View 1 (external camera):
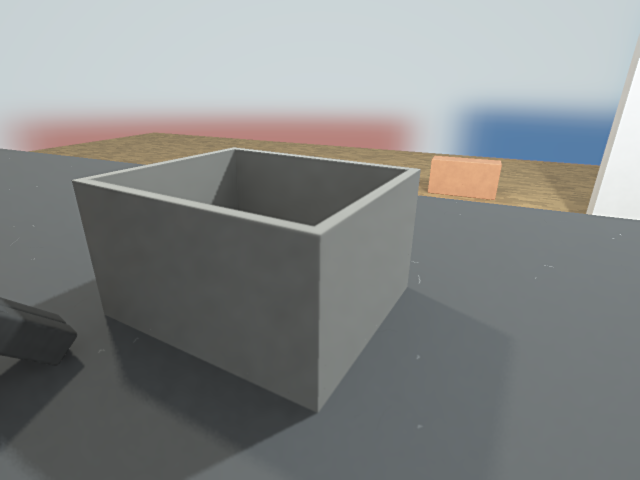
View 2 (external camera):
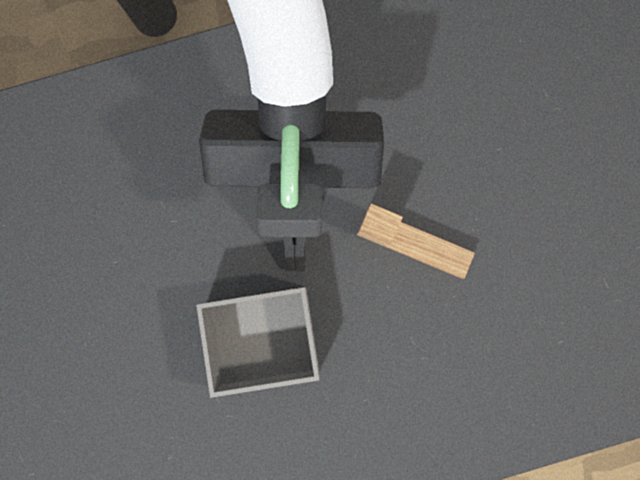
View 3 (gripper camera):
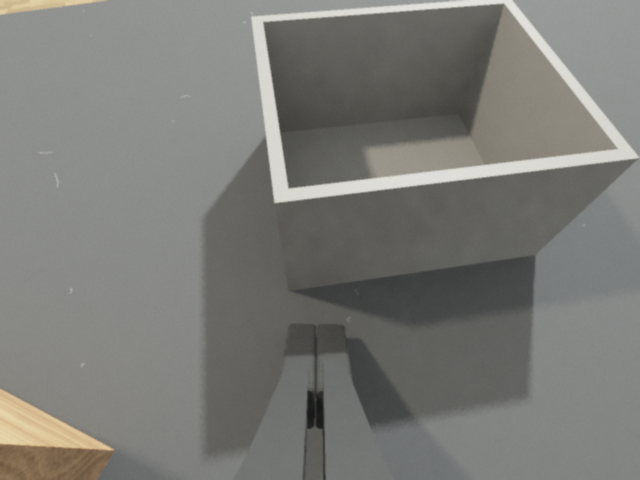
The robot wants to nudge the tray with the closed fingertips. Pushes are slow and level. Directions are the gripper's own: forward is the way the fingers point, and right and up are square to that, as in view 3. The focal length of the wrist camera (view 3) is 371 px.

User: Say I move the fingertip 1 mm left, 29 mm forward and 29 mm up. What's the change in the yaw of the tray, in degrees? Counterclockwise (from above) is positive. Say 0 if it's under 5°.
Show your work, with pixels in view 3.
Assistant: The push goes from [316, 339] to [315, 239].
In view 3, it goes mostly up.
The center of mass is at [397, 152]. Projected to the push's height, it's at [389, 181].
The push's line passes left of the center of mass.
Pushing up, left of the center of mass, turns it clockwise.
Answer: -14
